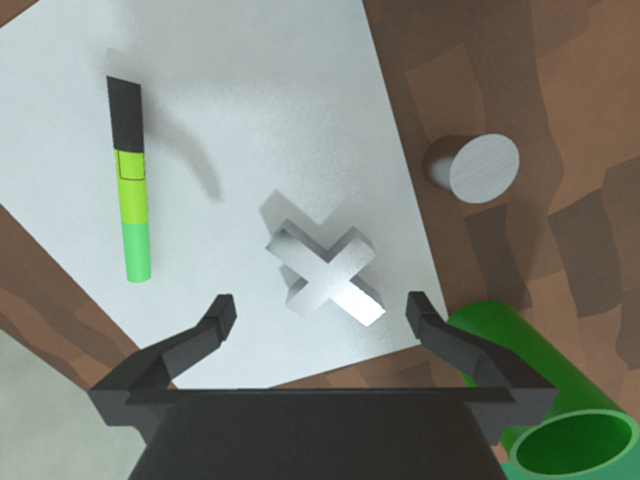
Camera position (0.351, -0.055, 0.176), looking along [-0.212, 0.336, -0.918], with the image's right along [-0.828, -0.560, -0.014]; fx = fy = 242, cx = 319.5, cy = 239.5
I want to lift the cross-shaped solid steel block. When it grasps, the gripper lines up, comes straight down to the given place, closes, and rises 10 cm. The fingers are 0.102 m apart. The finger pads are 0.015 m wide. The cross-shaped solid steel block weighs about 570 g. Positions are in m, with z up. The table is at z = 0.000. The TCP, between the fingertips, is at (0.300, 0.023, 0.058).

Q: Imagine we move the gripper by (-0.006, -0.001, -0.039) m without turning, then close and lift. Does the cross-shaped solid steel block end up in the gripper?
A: Yes

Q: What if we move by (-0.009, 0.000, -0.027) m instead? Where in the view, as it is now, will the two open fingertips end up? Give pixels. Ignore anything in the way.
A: (259, 287) and (403, 284)

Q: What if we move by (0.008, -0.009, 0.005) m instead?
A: (227, 294) and (410, 291)

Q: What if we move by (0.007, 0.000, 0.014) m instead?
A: (215, 317) and (405, 314)
